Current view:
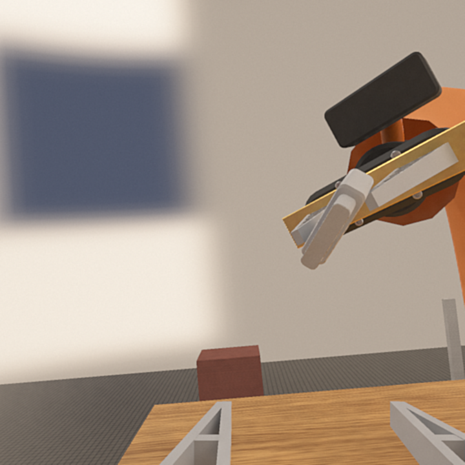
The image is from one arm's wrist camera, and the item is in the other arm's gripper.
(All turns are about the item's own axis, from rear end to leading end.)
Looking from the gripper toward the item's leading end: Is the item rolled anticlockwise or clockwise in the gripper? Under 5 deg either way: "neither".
Clockwise
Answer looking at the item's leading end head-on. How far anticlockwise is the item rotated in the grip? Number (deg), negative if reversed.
31
